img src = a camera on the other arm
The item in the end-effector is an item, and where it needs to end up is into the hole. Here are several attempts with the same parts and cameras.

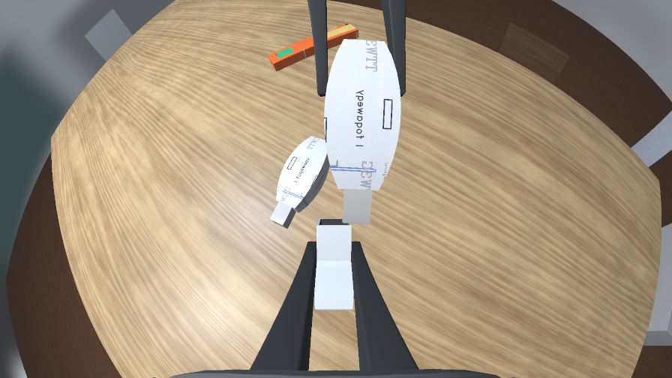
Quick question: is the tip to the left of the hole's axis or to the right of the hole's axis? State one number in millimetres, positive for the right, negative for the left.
10.8

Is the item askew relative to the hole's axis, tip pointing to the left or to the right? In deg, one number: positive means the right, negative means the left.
-2

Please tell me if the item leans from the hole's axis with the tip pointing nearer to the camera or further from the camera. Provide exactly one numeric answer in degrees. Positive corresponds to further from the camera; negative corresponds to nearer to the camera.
10
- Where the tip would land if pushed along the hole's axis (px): (355, 221)

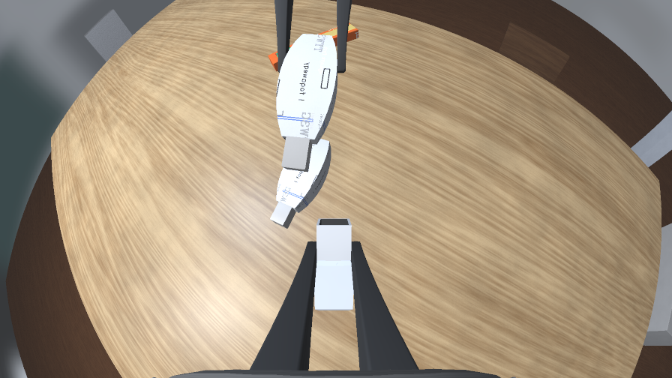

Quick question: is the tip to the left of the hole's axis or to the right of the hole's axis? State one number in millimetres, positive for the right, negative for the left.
-20.1

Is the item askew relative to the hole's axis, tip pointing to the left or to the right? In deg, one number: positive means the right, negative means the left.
-8

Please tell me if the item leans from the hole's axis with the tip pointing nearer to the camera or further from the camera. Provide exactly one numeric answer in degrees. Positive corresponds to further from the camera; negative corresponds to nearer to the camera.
-5
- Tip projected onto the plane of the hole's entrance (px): (295, 215)

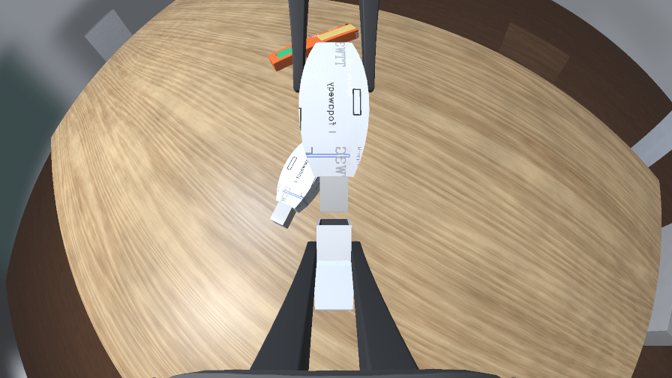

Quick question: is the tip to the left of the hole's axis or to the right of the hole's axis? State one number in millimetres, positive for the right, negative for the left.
0.0

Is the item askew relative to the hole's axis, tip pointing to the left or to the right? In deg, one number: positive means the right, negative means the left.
0

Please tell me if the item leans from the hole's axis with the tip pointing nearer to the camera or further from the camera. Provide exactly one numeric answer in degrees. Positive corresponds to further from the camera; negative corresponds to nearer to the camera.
0
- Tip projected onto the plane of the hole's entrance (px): (333, 221)

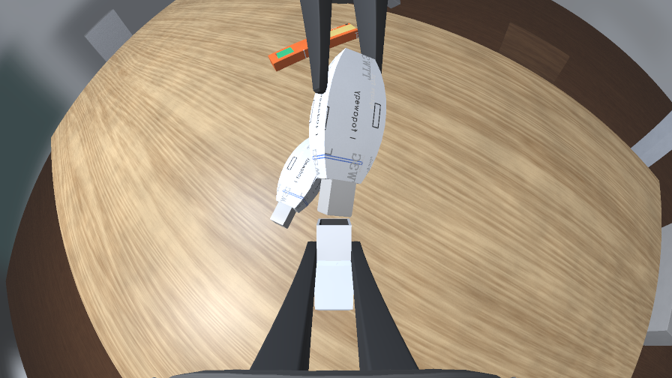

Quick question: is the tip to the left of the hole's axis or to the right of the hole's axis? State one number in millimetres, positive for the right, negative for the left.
0.0

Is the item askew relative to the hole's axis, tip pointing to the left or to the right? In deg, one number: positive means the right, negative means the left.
-8

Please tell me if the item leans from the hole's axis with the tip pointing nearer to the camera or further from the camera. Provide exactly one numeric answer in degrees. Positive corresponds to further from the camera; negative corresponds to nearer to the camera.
-4
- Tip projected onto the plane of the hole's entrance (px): (333, 221)

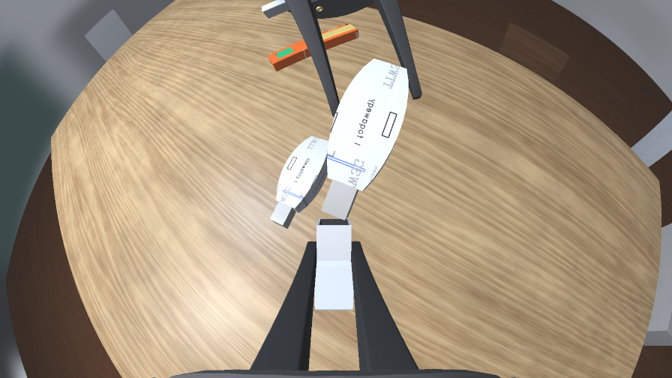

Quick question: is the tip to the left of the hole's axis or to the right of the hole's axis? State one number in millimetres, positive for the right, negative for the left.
0.6

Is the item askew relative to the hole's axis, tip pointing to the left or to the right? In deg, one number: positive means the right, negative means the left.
-21

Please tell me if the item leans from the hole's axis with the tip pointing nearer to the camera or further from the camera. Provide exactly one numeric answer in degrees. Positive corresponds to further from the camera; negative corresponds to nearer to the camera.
1
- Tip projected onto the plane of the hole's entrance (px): (335, 219)
